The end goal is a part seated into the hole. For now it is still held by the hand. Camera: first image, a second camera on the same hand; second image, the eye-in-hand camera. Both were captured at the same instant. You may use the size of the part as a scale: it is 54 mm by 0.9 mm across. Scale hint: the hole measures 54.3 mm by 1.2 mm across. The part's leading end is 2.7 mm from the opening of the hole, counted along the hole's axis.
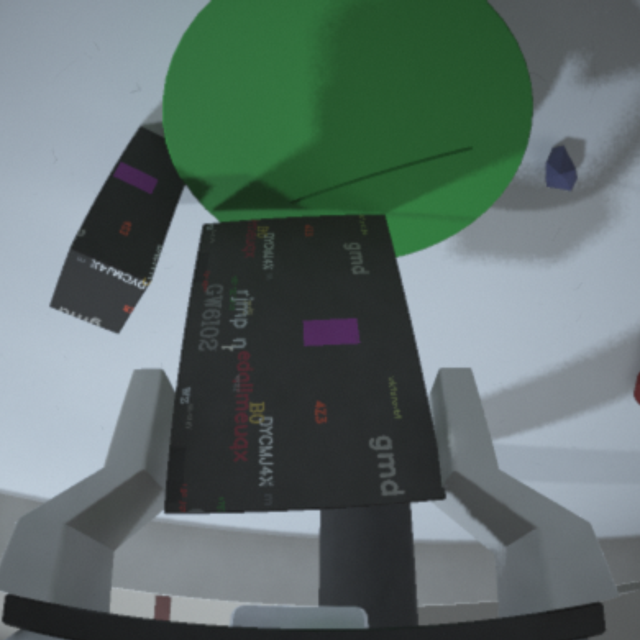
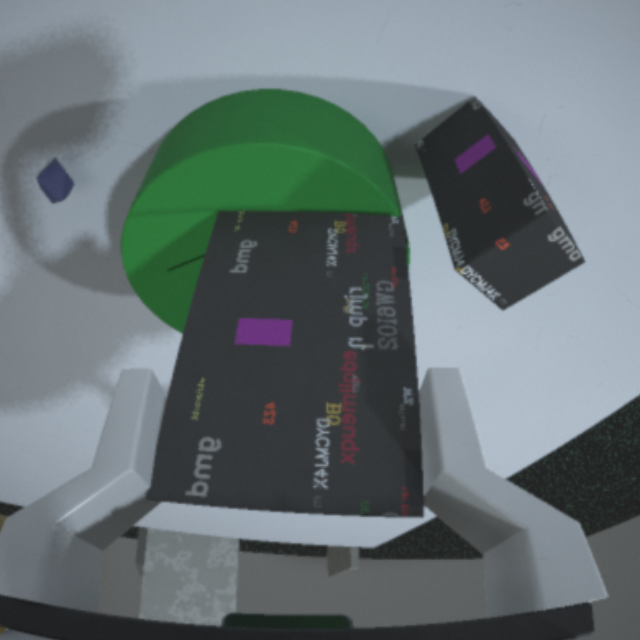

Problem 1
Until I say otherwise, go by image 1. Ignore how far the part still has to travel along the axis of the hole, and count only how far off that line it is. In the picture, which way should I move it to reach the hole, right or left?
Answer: right
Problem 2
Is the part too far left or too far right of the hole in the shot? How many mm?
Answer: Left, 24.7 mm
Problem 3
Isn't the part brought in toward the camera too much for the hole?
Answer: No
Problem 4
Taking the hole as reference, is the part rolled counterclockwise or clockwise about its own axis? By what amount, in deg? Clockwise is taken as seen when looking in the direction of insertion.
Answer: 23.0° clockwise
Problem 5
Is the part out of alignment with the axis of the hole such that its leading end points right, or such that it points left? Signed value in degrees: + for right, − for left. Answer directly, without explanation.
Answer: -3.5
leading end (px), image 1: (293,217)
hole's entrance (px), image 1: (378,173)
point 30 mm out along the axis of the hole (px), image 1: (389,241)
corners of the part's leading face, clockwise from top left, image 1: (207,222), (380,213), (380,215), (207,225)
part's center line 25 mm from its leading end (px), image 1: (295,275)
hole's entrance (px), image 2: (234,244)
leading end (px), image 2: (309,212)
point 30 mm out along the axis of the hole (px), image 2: (222,315)
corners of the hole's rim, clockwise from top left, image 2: (168,268), (308,215), (310,218), (170,270)
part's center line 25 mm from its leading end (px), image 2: (303,272)
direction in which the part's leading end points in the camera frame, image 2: [0.06, -0.87, 0.49]
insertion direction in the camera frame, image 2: [0.00, -0.86, 0.51]
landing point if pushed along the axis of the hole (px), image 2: (309,207)
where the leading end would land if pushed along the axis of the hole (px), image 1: (294,212)
